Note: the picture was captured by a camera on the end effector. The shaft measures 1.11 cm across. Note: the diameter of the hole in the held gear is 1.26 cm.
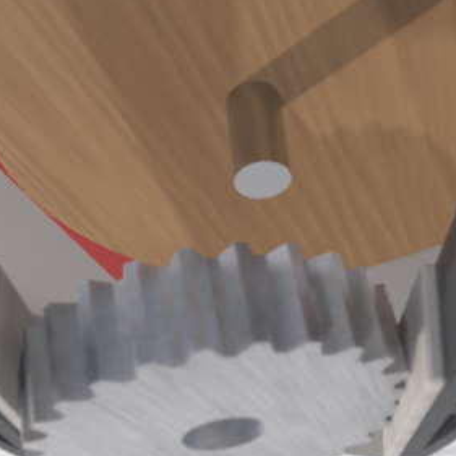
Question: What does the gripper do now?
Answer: Tilt the held gear's back end 5° to the left, pivoting on its leading end. Move the held gear 12.0 mm to the right and 16.6 mm further from the camera. Then guide it straight on.
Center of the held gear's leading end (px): [209, 350]
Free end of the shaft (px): [262, 180]
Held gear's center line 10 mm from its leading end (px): [220, 410]
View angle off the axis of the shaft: 52°
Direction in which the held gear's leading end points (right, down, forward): [-0.18, -0.91, 0.36]
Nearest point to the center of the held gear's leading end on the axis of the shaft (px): [288, 386]
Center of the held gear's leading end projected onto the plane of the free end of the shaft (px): [190, 126]
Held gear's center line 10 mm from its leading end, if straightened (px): [214, 411]
